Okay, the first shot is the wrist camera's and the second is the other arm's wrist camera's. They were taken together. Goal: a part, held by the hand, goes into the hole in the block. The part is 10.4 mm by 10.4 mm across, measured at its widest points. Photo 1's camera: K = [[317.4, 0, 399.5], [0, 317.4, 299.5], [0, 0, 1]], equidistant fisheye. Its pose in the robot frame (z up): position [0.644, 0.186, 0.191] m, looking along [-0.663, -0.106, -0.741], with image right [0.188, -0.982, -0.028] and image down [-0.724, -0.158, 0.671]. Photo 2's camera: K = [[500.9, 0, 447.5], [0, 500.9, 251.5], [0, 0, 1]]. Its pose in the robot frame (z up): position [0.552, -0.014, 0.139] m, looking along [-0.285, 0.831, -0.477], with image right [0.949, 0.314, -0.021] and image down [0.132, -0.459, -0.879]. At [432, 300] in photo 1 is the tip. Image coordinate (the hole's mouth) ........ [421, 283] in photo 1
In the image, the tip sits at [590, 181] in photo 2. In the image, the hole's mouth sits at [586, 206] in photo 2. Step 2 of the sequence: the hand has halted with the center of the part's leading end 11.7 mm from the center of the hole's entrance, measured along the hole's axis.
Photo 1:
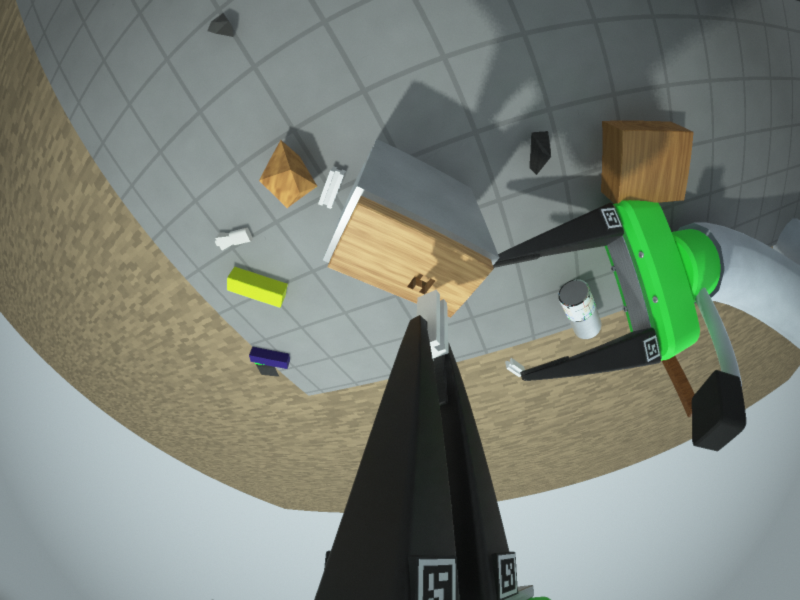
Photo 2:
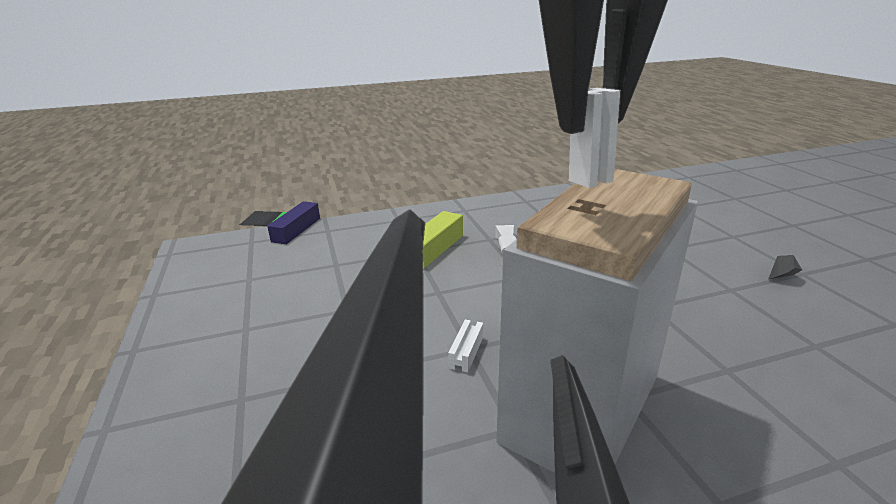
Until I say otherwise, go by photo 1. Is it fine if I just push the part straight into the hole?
Not yet. Swing the part's rear end 3 deg right and 3 deg toward the camera, pivoting on its tip. Roll it 27 deg counterclockwise, as seen from its rear end. Shift the part 5.1 mm left and 1.1 mm toward the camera. Then push it straight in.
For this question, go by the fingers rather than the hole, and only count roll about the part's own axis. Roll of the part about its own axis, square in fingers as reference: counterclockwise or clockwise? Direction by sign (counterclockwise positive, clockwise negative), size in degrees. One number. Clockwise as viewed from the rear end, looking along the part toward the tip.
-4
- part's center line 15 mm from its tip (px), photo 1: [432, 324]
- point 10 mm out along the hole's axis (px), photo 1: [421, 296]
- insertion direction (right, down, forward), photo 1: [0.03, -0.67, 0.74]
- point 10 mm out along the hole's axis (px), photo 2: [590, 180]
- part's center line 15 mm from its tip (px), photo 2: [593, 137]
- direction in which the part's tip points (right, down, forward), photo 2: [0.07, 0.90, 0.42]
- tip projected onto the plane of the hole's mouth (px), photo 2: [586, 212]
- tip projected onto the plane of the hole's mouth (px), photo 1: [431, 284]
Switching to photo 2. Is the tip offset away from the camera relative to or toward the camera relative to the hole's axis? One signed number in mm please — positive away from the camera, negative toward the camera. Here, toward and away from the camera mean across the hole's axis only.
-5.2
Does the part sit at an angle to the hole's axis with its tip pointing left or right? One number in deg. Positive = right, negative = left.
4
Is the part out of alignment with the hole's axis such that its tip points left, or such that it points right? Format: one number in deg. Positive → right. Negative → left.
4
